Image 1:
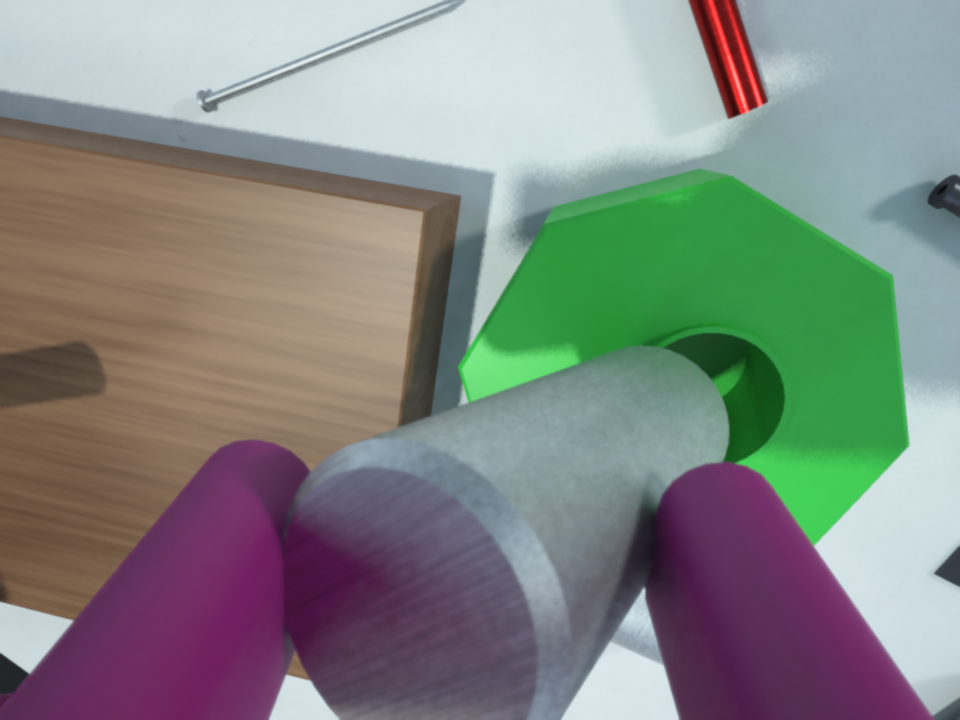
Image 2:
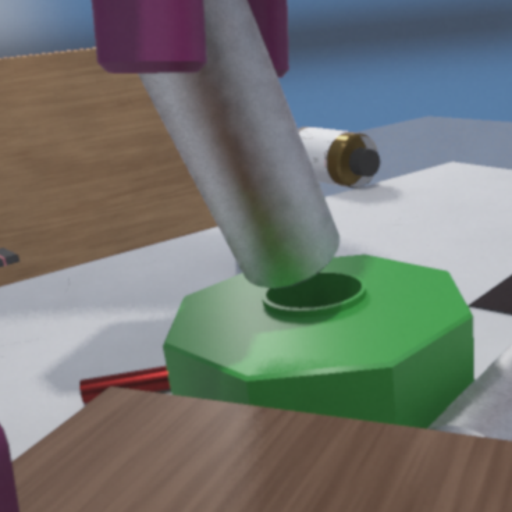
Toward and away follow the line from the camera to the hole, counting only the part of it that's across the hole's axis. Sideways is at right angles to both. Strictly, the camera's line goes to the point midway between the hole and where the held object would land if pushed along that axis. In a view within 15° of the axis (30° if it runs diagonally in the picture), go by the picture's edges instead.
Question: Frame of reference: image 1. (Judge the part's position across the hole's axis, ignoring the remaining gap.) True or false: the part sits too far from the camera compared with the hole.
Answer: False
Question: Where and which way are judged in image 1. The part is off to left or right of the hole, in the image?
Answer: Left
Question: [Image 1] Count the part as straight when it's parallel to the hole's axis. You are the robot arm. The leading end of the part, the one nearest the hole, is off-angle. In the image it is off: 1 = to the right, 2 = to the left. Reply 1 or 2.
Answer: 1
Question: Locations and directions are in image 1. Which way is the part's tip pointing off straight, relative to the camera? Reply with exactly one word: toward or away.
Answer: away
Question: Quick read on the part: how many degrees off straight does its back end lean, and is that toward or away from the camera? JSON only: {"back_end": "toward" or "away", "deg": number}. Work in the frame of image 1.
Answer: {"back_end": "toward", "deg": 16}
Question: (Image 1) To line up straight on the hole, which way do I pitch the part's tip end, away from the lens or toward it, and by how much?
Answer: Toward the lens, 16°
